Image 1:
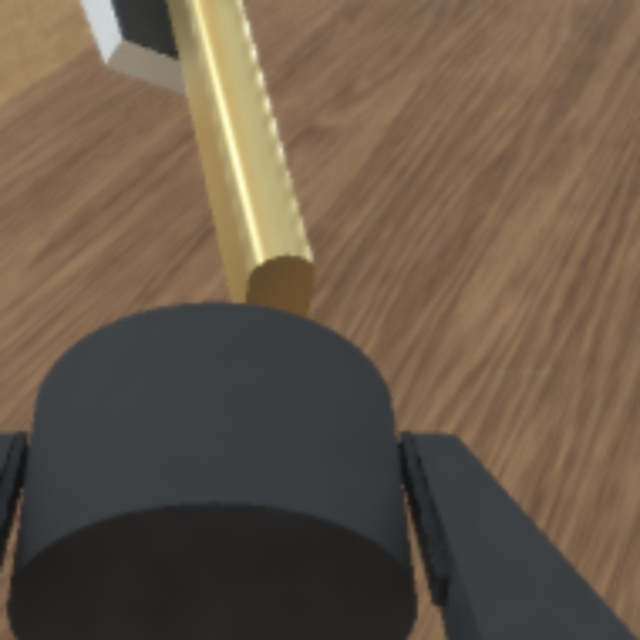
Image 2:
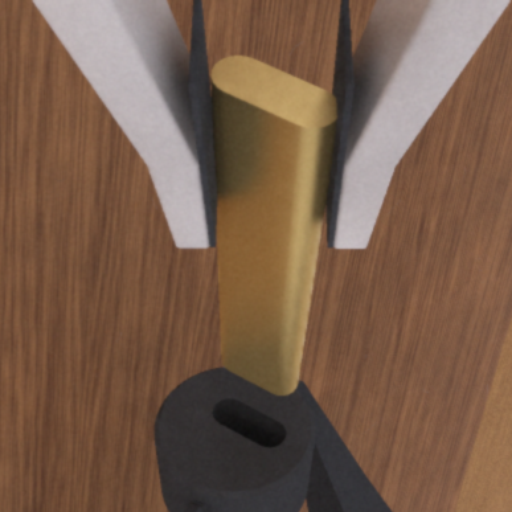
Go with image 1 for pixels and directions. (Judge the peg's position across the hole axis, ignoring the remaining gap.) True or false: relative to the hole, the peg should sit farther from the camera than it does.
False
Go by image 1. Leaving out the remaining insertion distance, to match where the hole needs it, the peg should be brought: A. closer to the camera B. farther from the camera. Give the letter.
A
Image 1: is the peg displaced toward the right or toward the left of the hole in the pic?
toward the right
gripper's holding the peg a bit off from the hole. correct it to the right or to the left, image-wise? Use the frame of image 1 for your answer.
to the left
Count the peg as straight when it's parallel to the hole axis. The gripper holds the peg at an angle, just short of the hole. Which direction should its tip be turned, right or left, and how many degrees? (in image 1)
Left, 9 degrees
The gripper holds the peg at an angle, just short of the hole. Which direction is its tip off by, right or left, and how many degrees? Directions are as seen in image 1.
Right, 9 degrees
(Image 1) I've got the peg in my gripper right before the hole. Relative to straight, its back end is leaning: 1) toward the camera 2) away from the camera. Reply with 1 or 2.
1
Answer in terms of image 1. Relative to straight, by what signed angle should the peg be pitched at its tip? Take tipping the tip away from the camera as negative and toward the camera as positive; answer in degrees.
+6°
